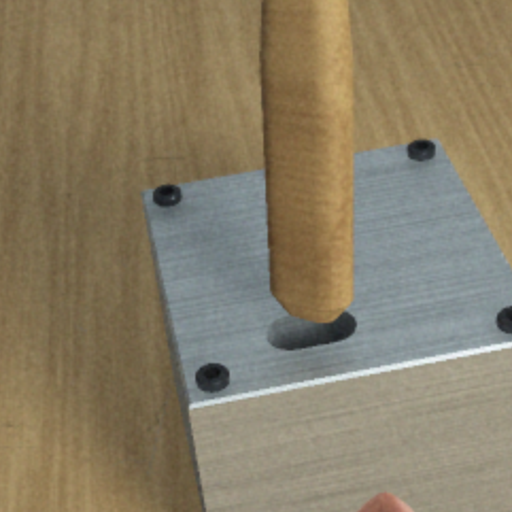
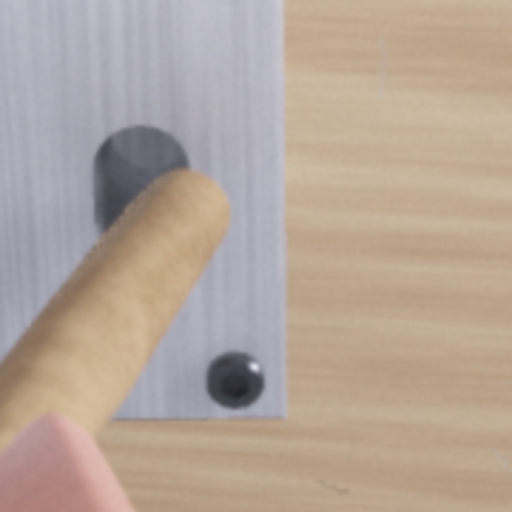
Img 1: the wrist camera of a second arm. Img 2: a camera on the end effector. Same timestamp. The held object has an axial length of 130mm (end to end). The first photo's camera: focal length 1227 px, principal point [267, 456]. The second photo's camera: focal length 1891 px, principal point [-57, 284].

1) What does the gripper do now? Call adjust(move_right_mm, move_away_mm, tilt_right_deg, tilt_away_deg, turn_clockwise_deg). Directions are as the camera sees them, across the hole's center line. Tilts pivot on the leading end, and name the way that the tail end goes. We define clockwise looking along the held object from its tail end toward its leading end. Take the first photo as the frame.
adjust(-0.5, 2.9, -2, -12, -43)
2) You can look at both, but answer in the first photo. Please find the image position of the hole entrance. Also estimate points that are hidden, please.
[311, 329]
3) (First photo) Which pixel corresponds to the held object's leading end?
[312, 313]
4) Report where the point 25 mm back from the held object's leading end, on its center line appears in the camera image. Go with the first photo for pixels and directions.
[309, 183]
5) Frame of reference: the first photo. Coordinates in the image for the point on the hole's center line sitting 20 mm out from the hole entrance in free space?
[304, 241]
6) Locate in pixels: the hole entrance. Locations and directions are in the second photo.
[142, 204]
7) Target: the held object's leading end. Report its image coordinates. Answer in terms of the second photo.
[169, 225]
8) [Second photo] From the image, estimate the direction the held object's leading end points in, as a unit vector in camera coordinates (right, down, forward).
[0.32, -0.33, 0.89]
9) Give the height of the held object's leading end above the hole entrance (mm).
6.1
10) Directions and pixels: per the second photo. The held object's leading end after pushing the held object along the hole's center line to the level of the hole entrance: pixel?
[170, 204]
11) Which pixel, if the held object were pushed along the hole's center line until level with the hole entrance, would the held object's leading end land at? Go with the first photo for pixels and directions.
[314, 338]
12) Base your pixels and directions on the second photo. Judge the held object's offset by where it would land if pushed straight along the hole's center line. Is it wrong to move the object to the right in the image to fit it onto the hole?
Yes
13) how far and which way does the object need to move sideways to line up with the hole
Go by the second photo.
3.0 mm left
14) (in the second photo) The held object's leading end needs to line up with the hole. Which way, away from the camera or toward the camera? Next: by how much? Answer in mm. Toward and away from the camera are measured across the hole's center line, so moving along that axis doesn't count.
0.2 mm away
